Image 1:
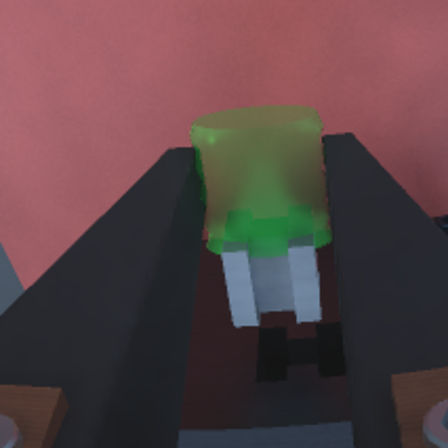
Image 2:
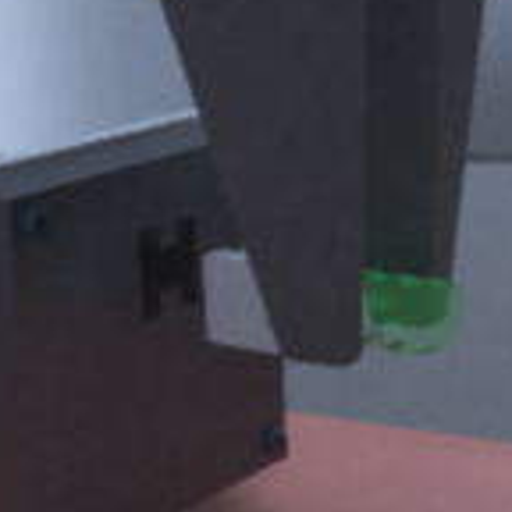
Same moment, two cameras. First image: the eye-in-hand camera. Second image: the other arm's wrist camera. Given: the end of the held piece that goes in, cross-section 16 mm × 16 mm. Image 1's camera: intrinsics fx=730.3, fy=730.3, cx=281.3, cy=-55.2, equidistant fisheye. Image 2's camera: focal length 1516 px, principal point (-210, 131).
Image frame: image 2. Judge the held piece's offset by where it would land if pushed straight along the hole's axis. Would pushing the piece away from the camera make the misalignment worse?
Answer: Yes
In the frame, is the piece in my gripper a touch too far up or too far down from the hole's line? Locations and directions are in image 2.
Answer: down
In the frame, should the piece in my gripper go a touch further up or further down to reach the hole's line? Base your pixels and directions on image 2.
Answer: up
